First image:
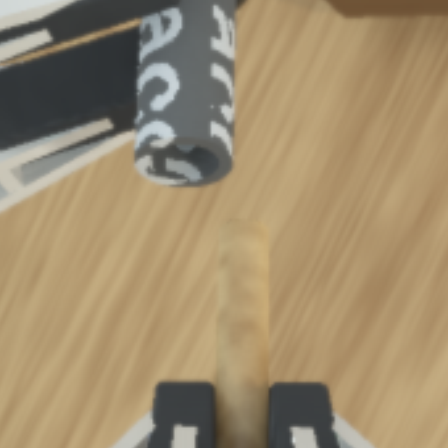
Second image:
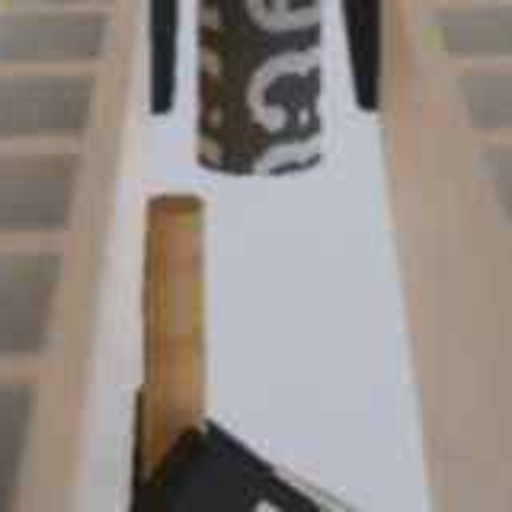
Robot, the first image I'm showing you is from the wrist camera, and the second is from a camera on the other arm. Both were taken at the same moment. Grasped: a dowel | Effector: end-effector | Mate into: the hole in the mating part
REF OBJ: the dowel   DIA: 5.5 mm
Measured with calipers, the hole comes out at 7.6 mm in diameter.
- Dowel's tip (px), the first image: (243, 229)
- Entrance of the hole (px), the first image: (183, 162)
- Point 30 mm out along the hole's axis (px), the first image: (175, 428)
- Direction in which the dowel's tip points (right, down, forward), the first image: [-0.01, -0.85, 0.53]
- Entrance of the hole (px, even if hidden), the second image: (259, 158)
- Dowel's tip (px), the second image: (173, 201)
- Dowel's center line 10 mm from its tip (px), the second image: (173, 317)
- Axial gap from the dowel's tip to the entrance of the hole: 0.49 cm
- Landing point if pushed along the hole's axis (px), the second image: (172, 145)
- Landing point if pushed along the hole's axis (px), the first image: (244, 190)
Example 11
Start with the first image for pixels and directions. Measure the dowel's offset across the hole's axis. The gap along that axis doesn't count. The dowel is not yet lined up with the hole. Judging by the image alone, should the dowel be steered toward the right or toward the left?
Toward the left
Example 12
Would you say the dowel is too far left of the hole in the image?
No
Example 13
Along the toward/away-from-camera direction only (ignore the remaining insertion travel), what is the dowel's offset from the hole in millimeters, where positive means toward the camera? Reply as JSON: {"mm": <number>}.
{"mm": -5.6}
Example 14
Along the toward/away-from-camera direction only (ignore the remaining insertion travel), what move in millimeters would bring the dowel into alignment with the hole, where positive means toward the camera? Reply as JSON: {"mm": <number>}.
{"mm": 5.6}
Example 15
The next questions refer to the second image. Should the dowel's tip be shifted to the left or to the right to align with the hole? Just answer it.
Right
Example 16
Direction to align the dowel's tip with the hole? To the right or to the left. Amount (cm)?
0.73 cm right
